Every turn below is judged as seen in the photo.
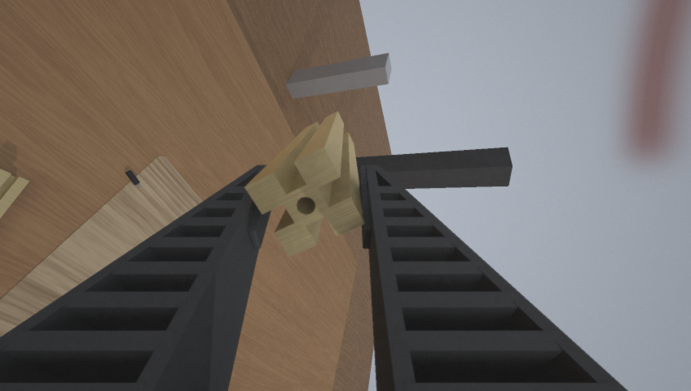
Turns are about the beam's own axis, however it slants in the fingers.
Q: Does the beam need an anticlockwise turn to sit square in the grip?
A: no
